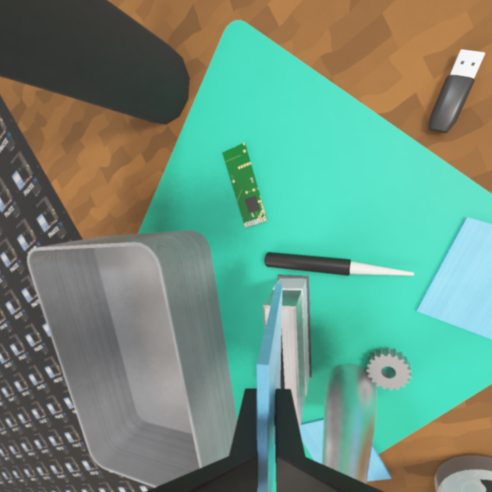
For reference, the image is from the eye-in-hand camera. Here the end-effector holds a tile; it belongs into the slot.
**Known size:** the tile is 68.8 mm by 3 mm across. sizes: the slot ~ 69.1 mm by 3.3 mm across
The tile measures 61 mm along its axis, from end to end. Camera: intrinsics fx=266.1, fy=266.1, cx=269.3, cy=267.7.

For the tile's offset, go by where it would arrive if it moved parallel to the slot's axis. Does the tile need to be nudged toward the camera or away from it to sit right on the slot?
Away from it
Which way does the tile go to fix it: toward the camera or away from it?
Away from the camera, 33.0 mm.
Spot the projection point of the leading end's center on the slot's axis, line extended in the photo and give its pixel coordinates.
(269, 401)
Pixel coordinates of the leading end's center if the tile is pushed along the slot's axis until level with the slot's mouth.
(288, 319)
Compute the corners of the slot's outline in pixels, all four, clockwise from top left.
(275, 316), (280, 316), (286, 409), (281, 408)
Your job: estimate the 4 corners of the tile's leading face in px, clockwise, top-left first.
(275, 283), (282, 283), (279, 404), (274, 404)
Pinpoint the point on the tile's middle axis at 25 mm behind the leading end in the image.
(273, 382)
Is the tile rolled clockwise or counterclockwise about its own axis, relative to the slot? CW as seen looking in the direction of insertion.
clockwise
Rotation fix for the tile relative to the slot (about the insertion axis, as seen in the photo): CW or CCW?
CCW
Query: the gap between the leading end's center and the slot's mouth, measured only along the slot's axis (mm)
32.0
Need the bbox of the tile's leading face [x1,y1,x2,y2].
[274, 283, 282, 404]
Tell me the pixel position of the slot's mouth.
(281, 365)
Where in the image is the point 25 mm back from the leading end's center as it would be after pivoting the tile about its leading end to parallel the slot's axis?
(265, 380)
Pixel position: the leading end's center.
(277, 348)
